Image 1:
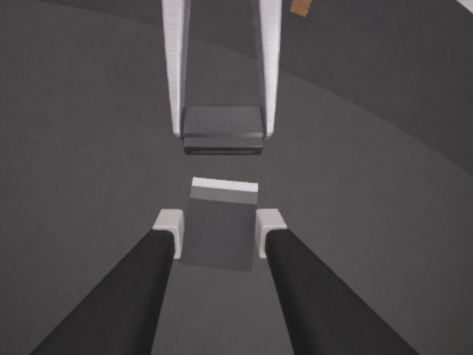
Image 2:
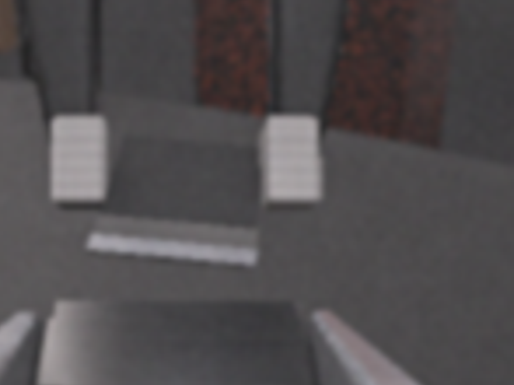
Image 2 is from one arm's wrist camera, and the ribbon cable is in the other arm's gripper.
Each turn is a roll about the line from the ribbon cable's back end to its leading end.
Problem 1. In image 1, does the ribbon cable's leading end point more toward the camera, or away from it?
Away

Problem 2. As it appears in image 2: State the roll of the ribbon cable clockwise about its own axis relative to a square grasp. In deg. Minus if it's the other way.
1

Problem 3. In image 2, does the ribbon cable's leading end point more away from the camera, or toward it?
Toward

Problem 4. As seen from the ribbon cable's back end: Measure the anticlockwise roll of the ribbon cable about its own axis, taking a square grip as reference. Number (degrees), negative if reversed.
1
